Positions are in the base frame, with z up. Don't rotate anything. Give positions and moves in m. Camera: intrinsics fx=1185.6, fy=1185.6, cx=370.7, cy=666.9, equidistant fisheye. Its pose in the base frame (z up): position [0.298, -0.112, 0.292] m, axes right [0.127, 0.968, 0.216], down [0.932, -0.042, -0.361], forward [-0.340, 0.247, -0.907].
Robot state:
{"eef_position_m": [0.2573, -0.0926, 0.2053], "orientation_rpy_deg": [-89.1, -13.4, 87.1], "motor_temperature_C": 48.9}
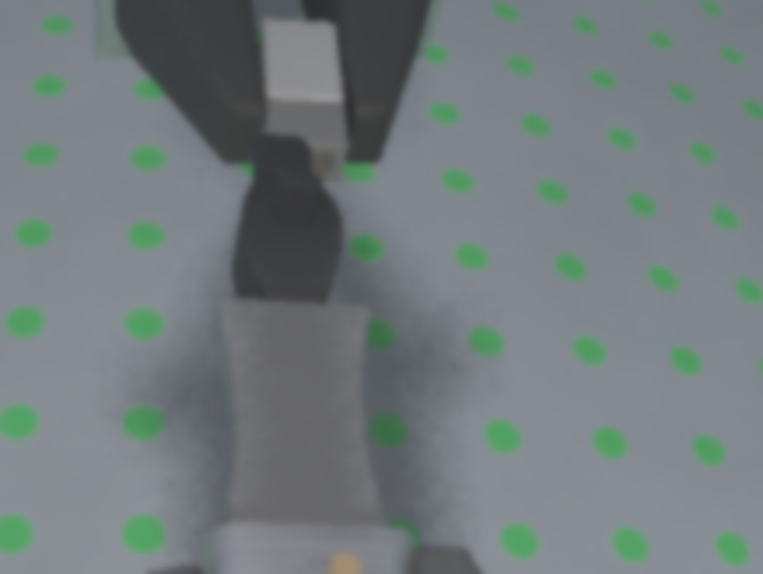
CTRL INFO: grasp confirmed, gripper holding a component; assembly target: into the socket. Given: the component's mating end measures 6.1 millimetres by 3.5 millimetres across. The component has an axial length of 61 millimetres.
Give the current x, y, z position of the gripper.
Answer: [0.2573, -0.0926, 0.2053]

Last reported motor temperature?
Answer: 48.9 C

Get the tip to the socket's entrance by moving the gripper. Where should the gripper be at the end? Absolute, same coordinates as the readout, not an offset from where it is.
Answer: [0.2547, -0.0887, 0.1999]
